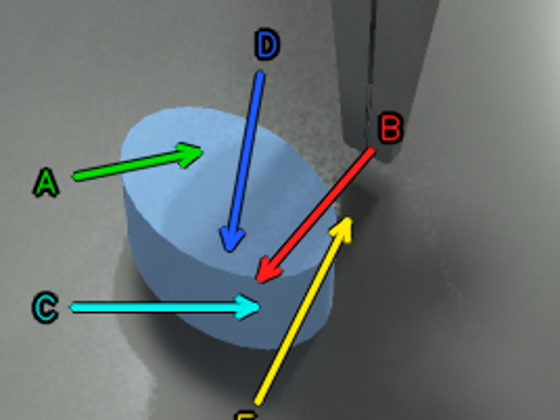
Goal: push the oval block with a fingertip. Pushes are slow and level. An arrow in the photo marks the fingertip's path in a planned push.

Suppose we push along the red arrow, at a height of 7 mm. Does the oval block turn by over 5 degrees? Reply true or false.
true
